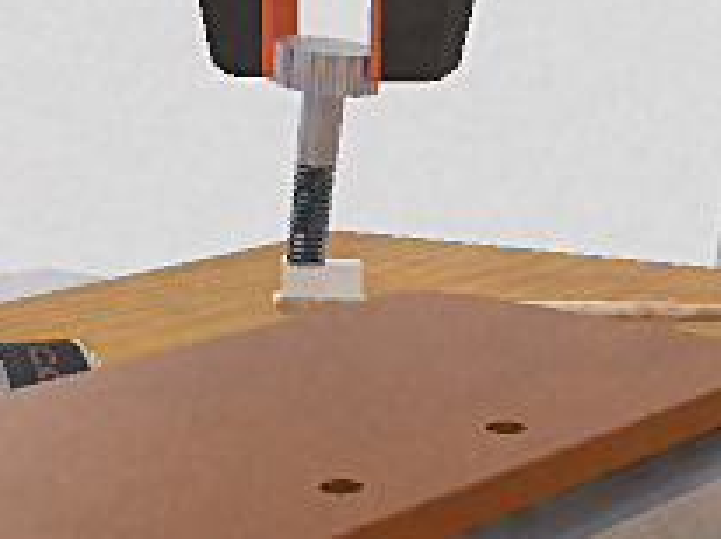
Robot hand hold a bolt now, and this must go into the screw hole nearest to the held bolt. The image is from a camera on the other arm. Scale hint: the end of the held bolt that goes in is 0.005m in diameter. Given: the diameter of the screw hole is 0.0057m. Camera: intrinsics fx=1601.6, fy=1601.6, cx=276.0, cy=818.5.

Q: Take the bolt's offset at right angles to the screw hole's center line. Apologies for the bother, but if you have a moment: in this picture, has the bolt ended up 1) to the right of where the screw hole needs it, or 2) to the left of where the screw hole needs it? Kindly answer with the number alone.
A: 2
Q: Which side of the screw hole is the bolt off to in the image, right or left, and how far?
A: Left, 4.3 mm
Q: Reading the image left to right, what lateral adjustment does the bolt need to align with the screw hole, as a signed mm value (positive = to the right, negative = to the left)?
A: +4.3 mm
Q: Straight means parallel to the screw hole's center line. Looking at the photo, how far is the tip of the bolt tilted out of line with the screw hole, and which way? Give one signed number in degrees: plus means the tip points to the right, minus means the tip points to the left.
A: -7°
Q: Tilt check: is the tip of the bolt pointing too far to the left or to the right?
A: left
